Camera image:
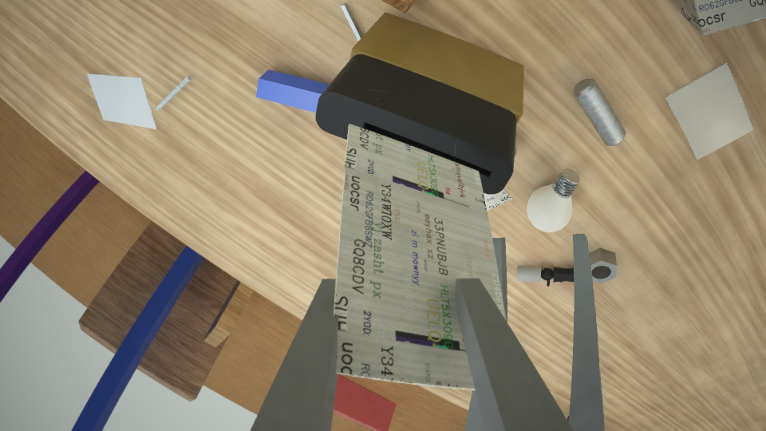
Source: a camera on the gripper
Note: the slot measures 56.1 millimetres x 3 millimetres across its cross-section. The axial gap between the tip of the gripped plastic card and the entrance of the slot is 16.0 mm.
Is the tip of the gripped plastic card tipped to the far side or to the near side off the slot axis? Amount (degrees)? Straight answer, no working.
2° to the near side
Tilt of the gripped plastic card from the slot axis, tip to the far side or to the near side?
near side
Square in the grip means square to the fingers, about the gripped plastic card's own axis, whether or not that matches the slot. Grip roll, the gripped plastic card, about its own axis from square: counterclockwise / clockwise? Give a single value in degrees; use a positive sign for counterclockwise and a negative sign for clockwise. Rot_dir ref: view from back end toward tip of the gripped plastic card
-25
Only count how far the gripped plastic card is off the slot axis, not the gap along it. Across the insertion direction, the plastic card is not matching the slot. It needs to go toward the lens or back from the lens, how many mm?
Back from the lens, 11 mm.
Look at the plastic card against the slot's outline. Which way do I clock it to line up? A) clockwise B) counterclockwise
B
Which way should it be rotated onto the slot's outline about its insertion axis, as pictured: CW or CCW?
CCW
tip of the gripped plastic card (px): x=417, y=148
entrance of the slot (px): x=427, y=150
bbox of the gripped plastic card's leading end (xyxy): [352, 124, 475, 171]
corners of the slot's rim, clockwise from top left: x=364, y=123, x=491, y=172, x=488, y=177, x=363, y=128
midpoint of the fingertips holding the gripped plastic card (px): x=400, y=290
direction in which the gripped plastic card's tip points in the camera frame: [0.00, -0.78, 0.63]
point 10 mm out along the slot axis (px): x=422, y=164
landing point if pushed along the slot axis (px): x=426, y=125
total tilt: 17°
